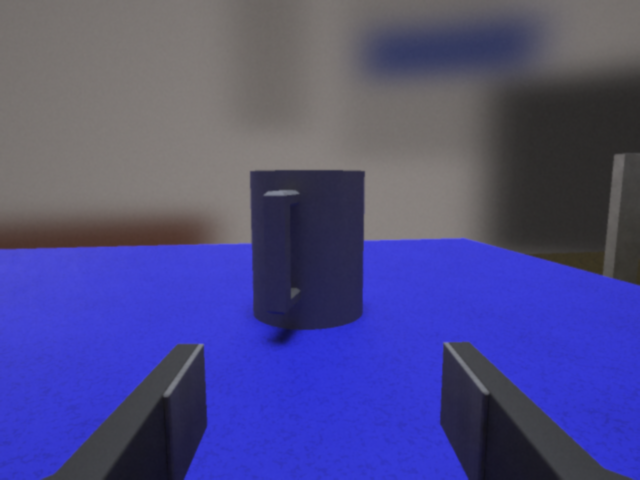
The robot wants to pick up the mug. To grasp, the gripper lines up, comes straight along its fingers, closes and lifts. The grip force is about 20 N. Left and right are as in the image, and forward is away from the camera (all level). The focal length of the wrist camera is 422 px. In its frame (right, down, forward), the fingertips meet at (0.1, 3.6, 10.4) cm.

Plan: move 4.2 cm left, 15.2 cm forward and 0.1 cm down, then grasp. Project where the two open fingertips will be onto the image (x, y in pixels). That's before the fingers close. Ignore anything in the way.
(203, 264) and (299, 264)

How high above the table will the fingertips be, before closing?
4.2 cm

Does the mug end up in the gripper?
Yes.
